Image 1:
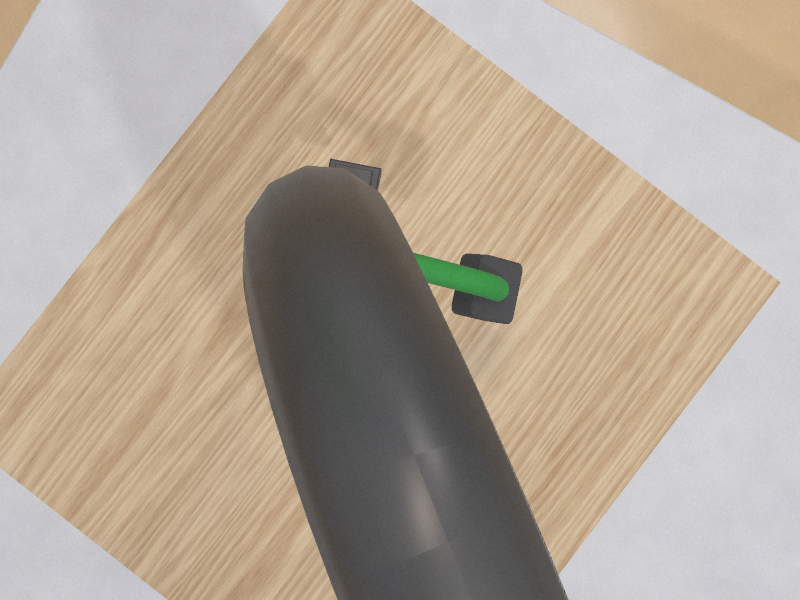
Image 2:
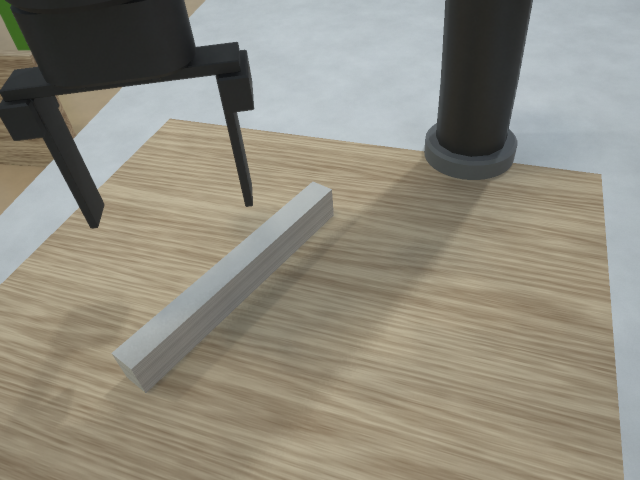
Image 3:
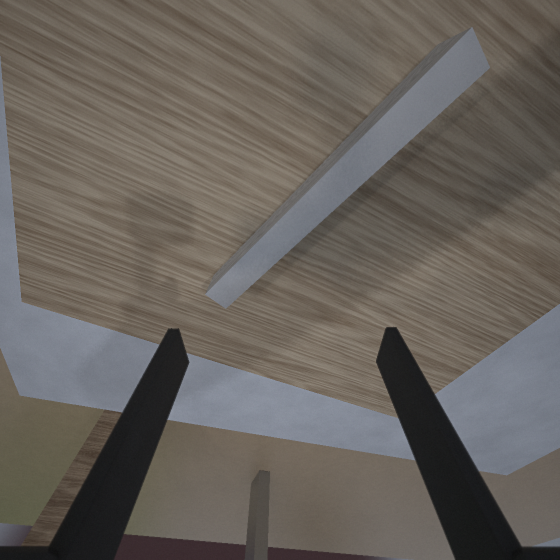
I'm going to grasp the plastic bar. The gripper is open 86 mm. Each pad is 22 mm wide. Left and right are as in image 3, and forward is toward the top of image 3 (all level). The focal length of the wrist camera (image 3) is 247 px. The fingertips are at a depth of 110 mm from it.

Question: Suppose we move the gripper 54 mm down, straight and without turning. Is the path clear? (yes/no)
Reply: yes

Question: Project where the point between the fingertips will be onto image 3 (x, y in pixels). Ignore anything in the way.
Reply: [281, 279]

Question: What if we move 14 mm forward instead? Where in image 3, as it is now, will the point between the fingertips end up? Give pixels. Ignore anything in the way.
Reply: [282, 320]

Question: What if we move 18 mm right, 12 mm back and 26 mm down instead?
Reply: [314, 323]

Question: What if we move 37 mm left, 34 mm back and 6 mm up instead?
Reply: [207, 402]

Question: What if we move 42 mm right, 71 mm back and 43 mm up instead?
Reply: [375, 527]
